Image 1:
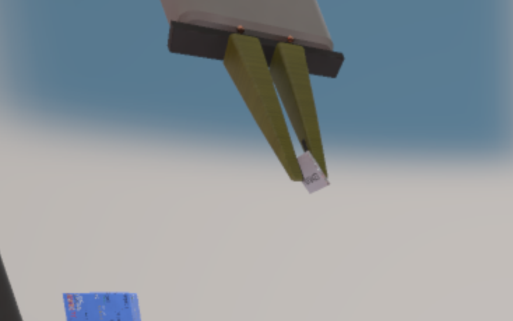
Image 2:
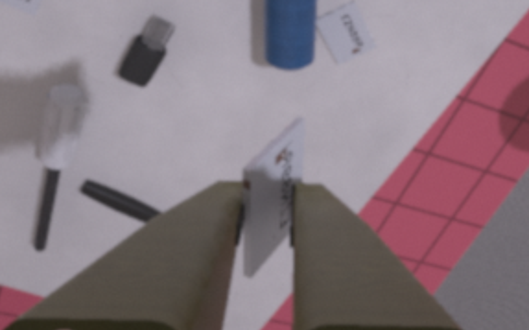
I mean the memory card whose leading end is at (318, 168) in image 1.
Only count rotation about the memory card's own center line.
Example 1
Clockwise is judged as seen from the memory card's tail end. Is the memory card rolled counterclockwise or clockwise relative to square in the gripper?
Clockwise
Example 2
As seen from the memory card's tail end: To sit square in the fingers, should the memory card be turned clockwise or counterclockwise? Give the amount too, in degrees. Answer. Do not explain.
Counterclockwise, 28°
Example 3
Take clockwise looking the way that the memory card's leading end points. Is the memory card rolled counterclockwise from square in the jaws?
No
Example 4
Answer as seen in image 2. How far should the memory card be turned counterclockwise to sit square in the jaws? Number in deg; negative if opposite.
28
